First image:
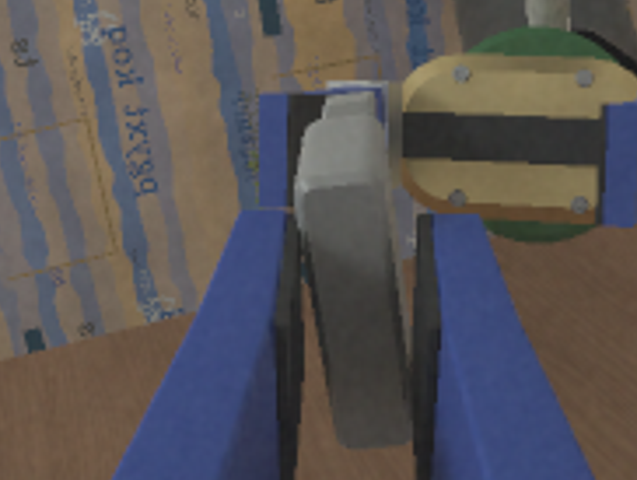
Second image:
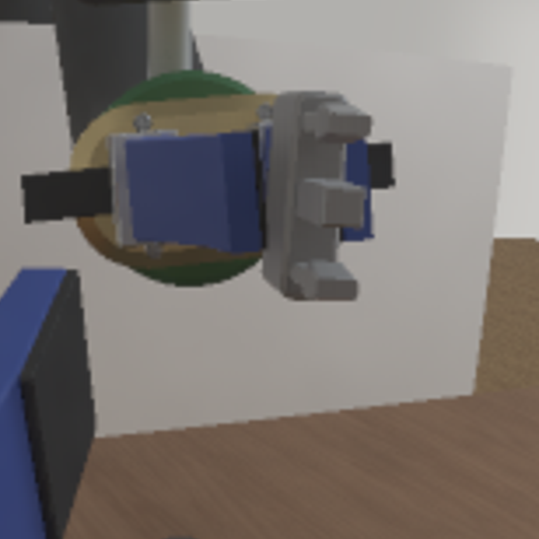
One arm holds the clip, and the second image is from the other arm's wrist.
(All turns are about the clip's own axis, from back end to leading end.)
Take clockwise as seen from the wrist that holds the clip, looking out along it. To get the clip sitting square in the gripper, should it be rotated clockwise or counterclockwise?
clockwise
